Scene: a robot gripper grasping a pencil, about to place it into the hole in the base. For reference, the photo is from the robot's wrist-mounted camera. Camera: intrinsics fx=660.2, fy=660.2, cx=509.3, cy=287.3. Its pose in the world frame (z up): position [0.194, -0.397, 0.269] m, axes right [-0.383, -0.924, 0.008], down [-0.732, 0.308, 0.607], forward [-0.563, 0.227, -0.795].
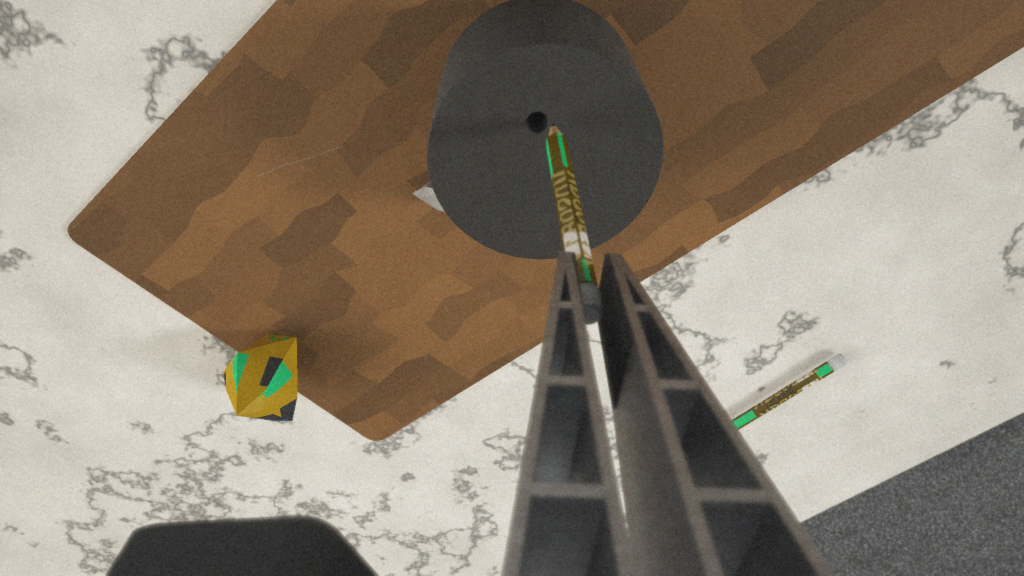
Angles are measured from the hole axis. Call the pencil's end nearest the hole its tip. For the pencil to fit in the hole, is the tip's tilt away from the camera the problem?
No

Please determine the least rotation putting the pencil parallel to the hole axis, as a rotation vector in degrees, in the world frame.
[0, 6, 0]

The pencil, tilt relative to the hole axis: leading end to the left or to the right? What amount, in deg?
1° left

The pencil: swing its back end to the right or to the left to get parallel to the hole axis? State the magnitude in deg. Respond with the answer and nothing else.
1° left

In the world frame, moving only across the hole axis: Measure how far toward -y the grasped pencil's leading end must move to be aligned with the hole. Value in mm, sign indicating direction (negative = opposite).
-4.9

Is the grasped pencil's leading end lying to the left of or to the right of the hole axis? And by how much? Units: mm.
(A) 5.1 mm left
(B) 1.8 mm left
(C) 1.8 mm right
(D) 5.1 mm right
D

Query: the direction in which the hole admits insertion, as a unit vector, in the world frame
[0.00, 0.00, -1.00]

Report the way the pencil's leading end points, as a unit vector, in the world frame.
[0.10, 0.00, -0.99]

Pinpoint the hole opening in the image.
[537, 123]

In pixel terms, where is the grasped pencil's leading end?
[552, 124]

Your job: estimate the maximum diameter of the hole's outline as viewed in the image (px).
22

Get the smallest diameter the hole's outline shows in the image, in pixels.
21

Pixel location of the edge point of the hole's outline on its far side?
[538, 133]

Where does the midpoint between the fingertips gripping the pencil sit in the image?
[585, 281]

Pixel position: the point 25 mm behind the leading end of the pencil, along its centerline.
[560, 165]

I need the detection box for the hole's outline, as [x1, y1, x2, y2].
[526, 112, 548, 133]

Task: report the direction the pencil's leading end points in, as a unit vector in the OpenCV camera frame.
[-0.05, -0.68, 0.73]

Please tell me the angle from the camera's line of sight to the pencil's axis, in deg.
29

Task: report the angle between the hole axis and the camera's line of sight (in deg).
24

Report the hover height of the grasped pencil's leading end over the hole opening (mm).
3.1

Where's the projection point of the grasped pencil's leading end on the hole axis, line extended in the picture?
[537, 126]

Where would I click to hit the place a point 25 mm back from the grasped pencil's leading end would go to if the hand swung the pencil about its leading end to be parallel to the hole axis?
[557, 158]

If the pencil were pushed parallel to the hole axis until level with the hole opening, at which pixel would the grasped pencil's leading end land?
[552, 120]
